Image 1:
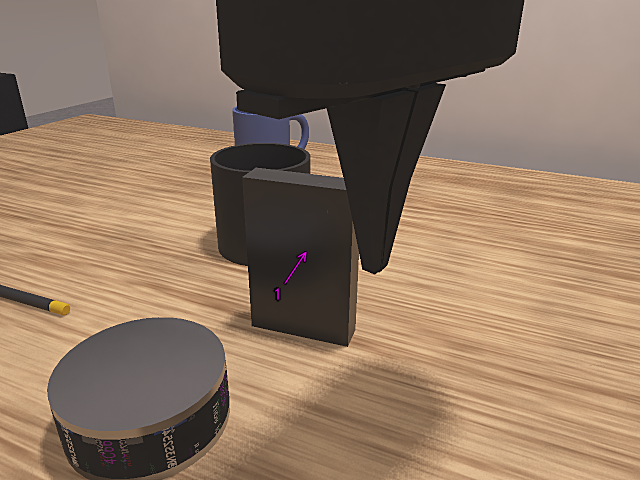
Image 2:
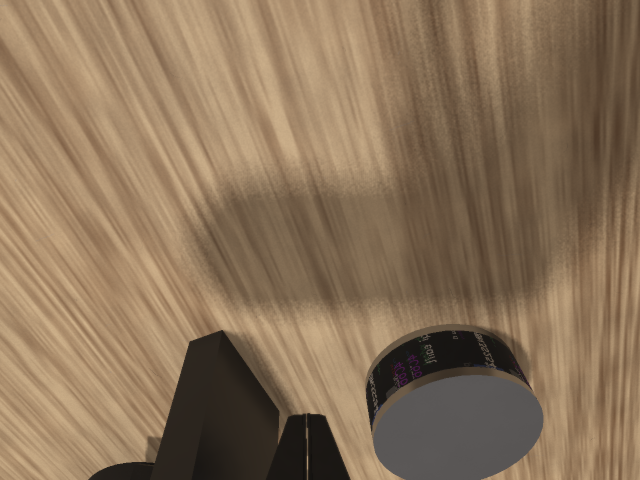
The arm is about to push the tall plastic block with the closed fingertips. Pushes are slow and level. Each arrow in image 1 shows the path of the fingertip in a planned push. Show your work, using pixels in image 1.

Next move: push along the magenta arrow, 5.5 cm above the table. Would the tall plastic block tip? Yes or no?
Center of mass: (302, 258)
Path: (285, 283) to (305, 252)
The push is 5.5 cm up, and the edge of the base is 1.0 cm past the center of mass.
Tipping takes table friction over about 0.2, and most tables have more.
Answer: Yes
